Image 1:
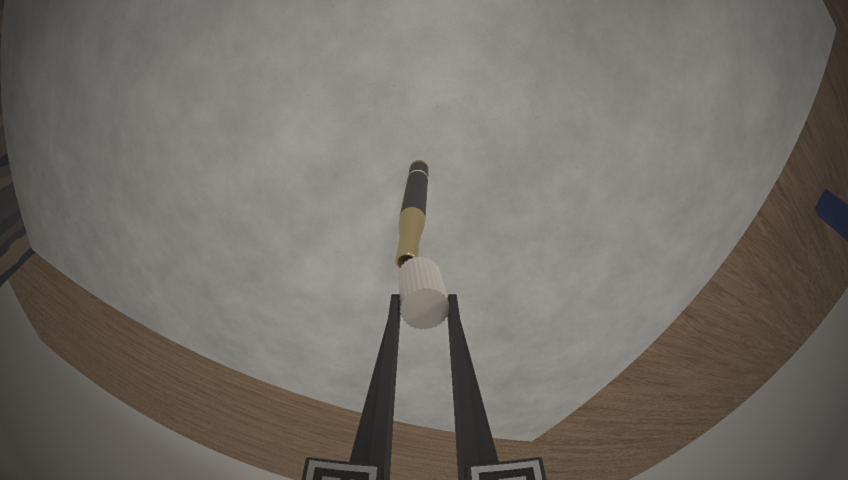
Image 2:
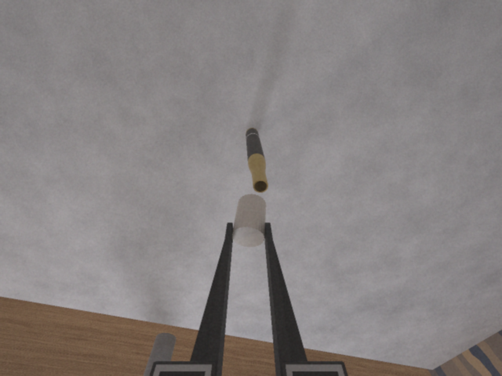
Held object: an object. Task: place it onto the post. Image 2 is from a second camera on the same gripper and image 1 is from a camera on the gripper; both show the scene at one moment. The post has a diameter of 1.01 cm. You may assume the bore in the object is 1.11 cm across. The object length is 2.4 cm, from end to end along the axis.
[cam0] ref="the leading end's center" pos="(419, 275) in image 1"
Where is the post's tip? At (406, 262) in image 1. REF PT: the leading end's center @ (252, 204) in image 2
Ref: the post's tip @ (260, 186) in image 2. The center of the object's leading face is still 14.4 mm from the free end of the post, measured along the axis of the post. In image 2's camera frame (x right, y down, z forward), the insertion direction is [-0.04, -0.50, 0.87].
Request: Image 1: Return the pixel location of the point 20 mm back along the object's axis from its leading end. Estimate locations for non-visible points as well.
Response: (423, 302)
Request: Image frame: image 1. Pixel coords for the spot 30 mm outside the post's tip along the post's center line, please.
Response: (400, 309)
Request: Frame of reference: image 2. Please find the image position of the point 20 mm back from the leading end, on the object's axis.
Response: (248, 230)
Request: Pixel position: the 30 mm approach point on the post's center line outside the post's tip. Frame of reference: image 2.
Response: (265, 214)
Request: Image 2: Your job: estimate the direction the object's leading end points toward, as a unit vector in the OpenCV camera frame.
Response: [0.10, -0.64, 0.76]
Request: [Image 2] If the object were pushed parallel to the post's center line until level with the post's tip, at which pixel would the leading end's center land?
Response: (250, 192)
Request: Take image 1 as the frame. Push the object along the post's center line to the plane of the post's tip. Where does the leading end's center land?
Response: (420, 255)
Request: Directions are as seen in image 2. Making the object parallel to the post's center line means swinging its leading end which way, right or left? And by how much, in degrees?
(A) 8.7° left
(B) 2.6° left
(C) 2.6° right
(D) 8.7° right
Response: A
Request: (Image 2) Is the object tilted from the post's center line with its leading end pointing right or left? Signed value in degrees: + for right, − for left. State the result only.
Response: 8.7
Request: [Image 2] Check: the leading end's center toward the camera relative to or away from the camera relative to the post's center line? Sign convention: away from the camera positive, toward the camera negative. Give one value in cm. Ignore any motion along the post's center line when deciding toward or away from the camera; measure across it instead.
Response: 0.3
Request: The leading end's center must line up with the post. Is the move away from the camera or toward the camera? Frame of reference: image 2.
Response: Toward
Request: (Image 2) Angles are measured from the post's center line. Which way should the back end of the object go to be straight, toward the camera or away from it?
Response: Toward the camera, by 9.5°.
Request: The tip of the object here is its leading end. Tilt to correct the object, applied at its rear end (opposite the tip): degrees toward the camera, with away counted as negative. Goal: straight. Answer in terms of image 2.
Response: 9.5°
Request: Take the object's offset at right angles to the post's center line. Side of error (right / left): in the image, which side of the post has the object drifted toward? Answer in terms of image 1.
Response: Right
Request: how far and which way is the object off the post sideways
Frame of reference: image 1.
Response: 6 mm right
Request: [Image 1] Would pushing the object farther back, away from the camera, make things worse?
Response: No
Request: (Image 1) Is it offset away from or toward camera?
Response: Toward
